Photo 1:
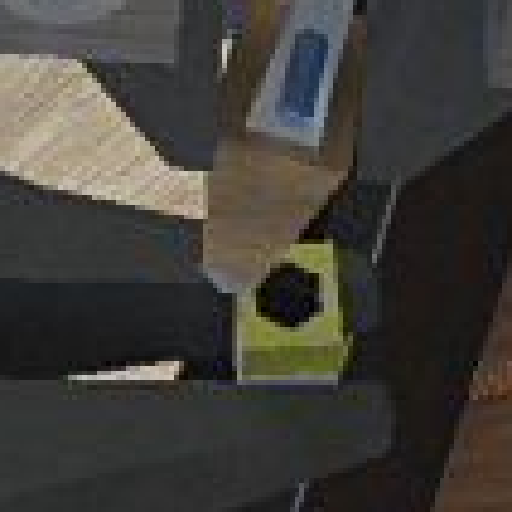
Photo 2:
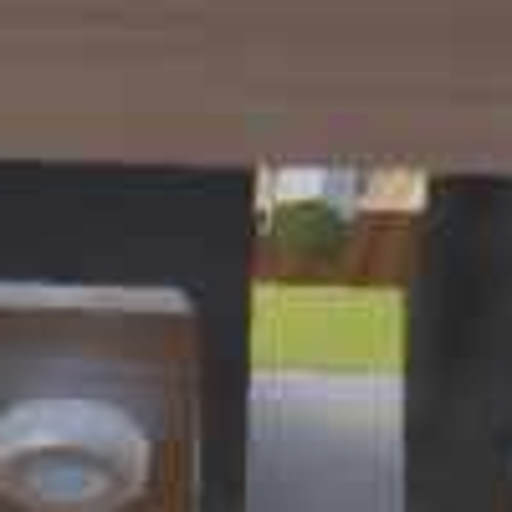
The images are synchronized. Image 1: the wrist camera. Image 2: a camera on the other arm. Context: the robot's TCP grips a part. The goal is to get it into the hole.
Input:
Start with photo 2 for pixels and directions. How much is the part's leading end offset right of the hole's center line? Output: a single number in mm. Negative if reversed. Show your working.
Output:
Leading end at (307, 229), hole at (322, 330)
Gap along the axis ≈ 4.2 mm
Pushed straight in, it lands at (306, 282)
Its miss has a component of 17.2 px left
Scale that way ≈ 16.48 px/mm
Offset = 17.2 / 16.48 = 1.0 mm
Final answer: -1.0
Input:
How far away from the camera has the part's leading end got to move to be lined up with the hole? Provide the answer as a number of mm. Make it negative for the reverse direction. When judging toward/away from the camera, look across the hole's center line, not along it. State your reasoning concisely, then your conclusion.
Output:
Photo 2: leading end at (307, 229), hole at (322, 330)
Photo 1: leading end at (233, 262), hole at (288, 295)
Let g be the gap along the axis, d the offset away from photo 2's camera, and s the offset to the right in photo 2
s ≈ -1.0 mm
In photo 2 it looks 6.1 mm out along the axis: 0.77 g - 0.63 d = 6.1
In photo 1 it looks -4.5 mm across the axis (right is positive): 1.0 d + 0.1 s = -4.5
Solving: g = 4.3 mm, d = -4.4 mm
Final answer: 4.4
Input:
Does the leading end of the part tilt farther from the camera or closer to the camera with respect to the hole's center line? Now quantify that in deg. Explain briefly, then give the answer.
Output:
Leading end at (307, 229)
10 mm back along its center line: (321, 125)
If it were straight, that would be at (309, 111)
The difference has a component of 12.8 px farther from the camera
At about 11.35 px/mm, that's 12.8 / 11.35 = 1.1 mm
Its rear end leans asin(1.1 / 10) = 6° that way, so its leading end points closer to the camera
Final answer: 6° closer
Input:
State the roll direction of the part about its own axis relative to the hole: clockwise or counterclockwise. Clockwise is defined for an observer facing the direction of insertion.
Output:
Clockwise
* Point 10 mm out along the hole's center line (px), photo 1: (291, 242)
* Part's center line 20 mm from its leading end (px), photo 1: (266, 165)
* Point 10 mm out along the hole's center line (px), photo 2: (324, 209)
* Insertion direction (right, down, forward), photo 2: [-0.05, 0.84, -0.54]
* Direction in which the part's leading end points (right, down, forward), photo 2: [-0.13, 0.77, -0.62]
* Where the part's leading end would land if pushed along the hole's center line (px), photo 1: (233, 284)
